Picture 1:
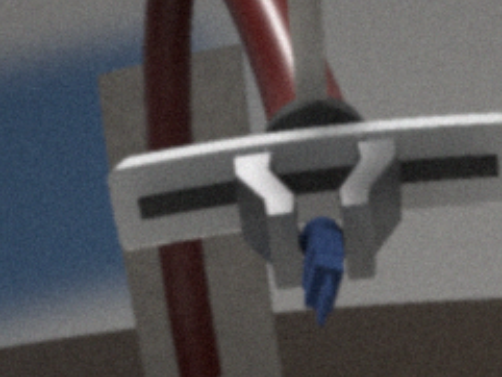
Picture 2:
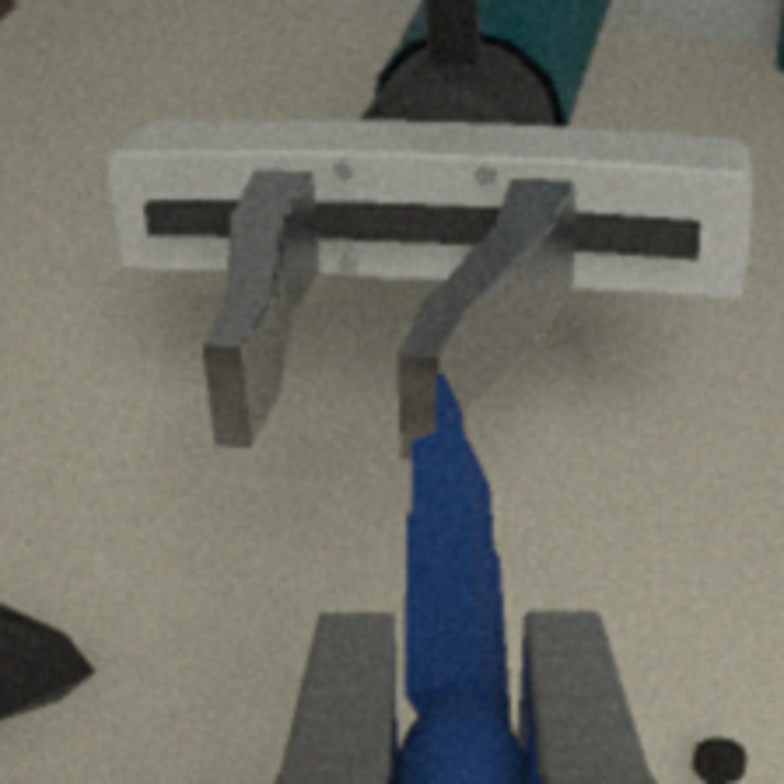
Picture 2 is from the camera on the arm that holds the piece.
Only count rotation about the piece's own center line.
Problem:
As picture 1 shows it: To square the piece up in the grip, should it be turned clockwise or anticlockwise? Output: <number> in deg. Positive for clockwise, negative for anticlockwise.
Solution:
-22
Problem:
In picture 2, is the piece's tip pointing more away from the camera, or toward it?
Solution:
away
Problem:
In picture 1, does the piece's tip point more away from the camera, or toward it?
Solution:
toward
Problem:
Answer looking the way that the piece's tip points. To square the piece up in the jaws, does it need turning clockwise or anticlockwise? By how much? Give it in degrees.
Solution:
22° clockwise
